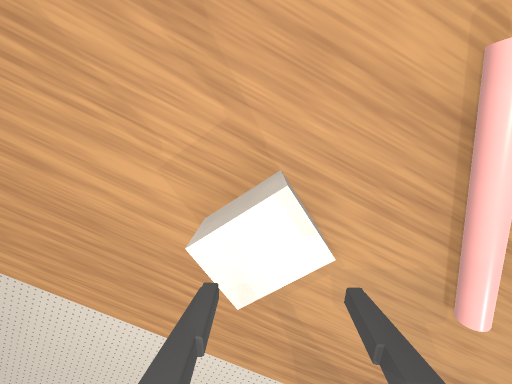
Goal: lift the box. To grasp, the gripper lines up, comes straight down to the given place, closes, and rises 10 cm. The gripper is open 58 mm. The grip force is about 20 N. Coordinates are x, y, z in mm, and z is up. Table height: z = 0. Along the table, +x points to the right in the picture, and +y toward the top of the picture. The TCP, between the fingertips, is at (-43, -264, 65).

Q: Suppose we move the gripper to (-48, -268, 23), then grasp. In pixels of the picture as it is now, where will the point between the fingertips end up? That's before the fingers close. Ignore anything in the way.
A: (267, 248)

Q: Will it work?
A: No
